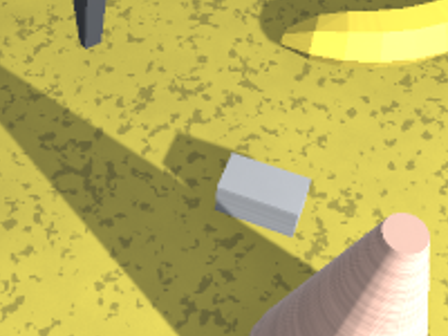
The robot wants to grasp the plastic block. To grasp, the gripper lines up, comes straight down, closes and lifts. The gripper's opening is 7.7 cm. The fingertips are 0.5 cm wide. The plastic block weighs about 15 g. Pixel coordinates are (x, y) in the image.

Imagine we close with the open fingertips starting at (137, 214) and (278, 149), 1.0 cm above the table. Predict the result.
It slips out as the fingers close.
